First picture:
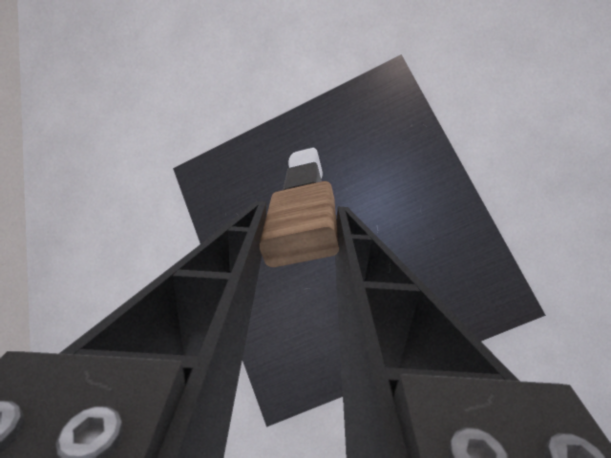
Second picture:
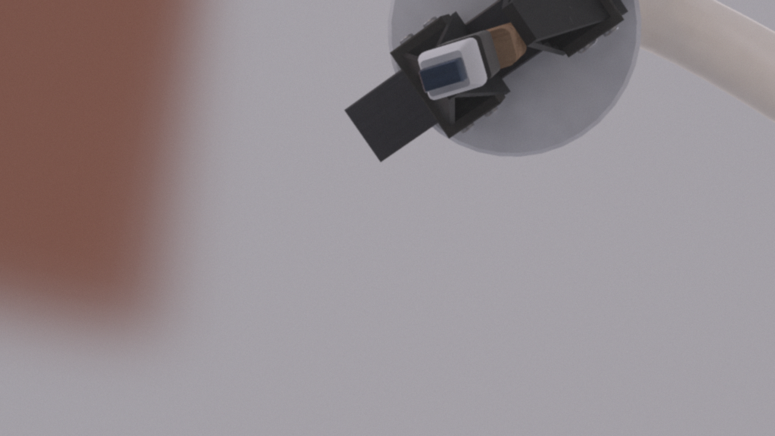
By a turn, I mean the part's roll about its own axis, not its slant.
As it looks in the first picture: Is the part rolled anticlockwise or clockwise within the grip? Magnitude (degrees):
anticlockwise, 18 degrees
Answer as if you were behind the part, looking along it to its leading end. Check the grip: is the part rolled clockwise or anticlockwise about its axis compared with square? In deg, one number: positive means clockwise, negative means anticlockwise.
-18
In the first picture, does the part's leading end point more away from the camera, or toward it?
away
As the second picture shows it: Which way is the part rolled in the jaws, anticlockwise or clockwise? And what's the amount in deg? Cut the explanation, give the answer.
clockwise, 18 degrees
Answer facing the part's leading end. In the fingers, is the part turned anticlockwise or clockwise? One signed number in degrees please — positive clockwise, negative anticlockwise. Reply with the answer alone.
18
